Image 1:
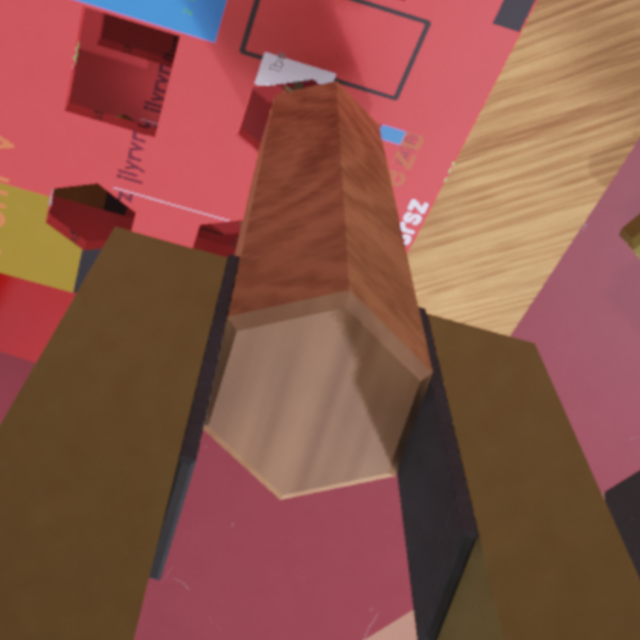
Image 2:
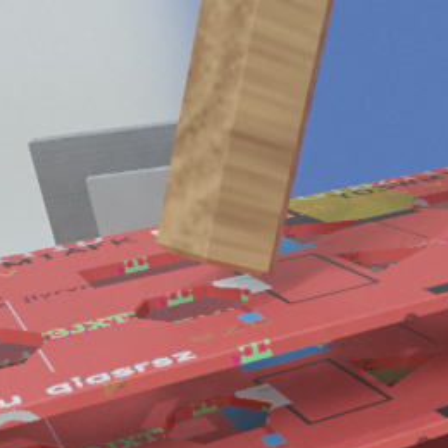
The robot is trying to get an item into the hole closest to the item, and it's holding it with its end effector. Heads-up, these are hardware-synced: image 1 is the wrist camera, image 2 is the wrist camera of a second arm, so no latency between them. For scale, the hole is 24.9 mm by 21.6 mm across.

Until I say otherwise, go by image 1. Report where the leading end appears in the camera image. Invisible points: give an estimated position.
[318, 137]
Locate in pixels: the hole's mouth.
[296, 127]
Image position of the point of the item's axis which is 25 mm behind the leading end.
[317, 174]
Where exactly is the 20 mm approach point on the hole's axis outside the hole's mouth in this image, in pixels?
[283, 192]
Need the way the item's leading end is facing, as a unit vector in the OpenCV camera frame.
[0.00, -0.27, 0.96]
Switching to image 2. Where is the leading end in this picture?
[216, 262]
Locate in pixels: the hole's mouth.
[192, 301]
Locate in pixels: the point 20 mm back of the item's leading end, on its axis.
[238, 154]
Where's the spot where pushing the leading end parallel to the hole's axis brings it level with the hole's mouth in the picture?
[223, 300]
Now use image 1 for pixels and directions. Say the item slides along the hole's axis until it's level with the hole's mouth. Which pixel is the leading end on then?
[322, 114]
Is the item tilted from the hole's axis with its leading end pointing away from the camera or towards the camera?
away
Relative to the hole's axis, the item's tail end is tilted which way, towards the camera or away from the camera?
towards
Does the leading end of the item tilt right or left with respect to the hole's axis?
left
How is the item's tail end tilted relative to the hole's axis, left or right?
right
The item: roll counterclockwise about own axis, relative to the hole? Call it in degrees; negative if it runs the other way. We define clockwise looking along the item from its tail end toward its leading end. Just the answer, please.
1
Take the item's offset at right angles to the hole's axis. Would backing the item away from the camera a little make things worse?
No
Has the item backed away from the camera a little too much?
No
